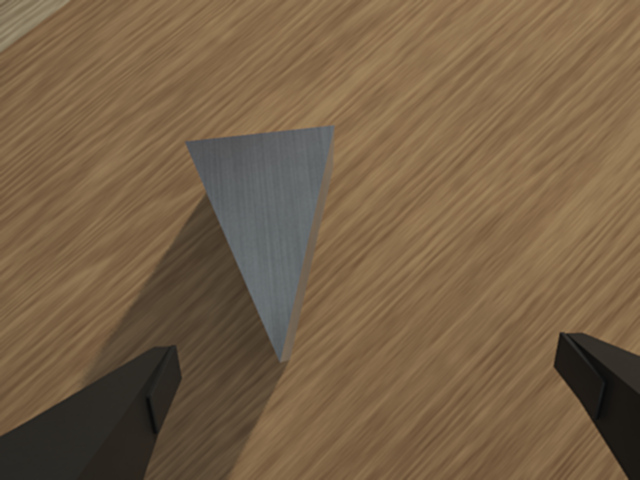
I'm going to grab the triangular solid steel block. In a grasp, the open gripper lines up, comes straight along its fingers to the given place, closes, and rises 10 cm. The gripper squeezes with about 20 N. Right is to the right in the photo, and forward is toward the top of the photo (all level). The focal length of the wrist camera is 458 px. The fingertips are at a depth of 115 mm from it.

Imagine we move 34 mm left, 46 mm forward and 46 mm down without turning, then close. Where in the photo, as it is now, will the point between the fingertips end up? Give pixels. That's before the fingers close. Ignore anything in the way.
(262, 226)

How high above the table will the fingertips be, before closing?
26 mm

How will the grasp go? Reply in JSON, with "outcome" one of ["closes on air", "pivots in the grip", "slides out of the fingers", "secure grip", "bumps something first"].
{"outcome": "secure grip"}

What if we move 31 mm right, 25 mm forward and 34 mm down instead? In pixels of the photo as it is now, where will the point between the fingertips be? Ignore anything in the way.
(449, 277)

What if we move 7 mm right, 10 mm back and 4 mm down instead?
(396, 397)
